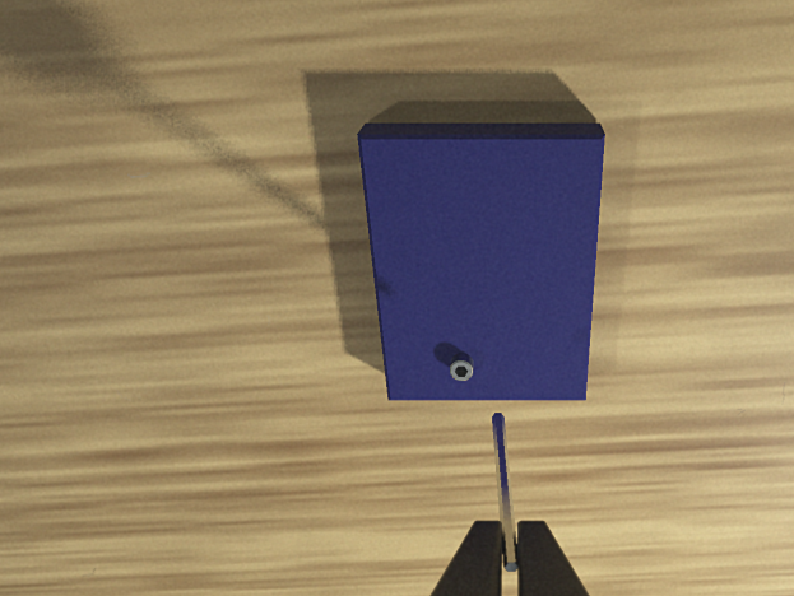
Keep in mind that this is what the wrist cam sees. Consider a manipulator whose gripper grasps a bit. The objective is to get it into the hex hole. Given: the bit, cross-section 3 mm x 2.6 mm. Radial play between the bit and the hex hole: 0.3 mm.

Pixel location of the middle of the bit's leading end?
[498, 416]
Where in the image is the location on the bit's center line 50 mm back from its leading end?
[511, 566]
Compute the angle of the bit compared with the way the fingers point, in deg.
4°
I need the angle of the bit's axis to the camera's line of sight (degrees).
34°
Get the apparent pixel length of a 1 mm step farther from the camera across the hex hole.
3.4
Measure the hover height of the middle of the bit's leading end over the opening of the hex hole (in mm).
22 mm
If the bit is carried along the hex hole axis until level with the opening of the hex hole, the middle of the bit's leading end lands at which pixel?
[499, 372]
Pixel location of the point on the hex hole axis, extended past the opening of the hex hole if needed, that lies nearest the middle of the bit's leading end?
[456, 415]
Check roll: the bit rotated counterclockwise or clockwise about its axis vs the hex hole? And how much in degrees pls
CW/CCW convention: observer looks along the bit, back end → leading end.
Unclear from this view: probably between 17° clockwise and 13° counterclockwise. I'd look again from closer, or from another side.
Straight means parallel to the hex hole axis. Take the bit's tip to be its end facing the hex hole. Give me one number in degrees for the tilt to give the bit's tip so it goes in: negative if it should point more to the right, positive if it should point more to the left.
-4°
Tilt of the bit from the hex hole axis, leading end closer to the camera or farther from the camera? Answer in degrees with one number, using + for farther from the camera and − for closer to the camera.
-2
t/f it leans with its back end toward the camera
false
